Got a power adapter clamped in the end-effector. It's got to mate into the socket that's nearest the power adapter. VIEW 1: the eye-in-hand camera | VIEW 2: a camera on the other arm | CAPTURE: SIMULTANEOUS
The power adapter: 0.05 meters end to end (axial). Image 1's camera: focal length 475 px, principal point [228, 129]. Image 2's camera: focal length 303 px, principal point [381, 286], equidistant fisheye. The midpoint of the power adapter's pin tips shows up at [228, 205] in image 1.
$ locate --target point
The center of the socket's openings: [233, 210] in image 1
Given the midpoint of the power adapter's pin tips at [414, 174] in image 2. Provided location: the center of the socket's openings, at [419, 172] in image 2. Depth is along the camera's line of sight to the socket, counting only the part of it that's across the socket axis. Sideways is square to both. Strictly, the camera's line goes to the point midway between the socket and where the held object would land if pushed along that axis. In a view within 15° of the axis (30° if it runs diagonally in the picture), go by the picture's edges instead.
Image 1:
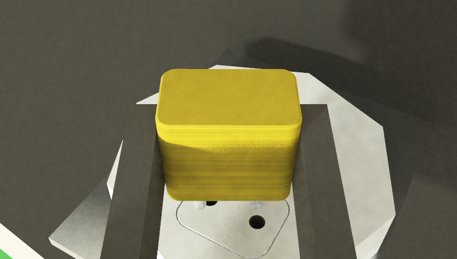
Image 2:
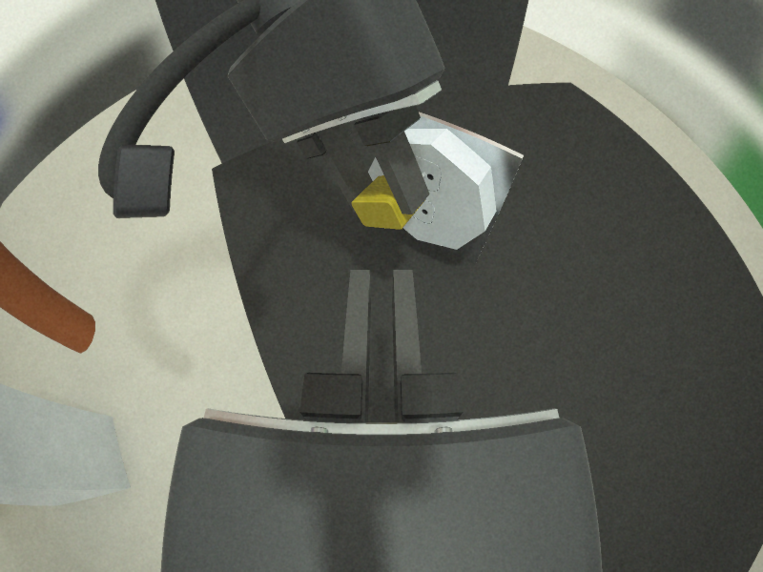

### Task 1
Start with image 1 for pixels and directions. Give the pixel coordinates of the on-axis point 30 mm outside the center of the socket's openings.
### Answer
[235, 155]
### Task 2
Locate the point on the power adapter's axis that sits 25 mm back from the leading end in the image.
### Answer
[228, 157]
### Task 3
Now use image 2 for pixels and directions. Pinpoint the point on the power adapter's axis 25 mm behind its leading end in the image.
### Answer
[396, 193]
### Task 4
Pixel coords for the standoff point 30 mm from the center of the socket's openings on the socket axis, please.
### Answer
[398, 194]
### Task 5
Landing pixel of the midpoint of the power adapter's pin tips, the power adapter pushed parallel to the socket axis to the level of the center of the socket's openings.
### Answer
[419, 168]
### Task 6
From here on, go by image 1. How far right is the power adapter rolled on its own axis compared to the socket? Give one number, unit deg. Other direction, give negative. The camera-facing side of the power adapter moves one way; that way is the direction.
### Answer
+29
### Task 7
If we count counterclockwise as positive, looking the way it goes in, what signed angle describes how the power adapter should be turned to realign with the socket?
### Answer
-29°
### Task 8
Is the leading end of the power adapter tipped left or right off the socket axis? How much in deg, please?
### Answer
1° right
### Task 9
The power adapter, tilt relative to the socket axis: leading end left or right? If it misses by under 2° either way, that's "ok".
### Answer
ok
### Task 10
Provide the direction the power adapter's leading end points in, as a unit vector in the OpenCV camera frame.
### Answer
[0.00, 0.68, 0.73]
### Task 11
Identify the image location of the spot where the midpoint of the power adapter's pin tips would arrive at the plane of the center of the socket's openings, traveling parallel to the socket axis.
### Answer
[227, 219]
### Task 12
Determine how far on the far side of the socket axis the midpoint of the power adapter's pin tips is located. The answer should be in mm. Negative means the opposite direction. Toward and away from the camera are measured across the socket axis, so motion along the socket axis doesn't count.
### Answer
-3.7
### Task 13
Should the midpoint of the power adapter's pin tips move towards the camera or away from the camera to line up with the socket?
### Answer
Away
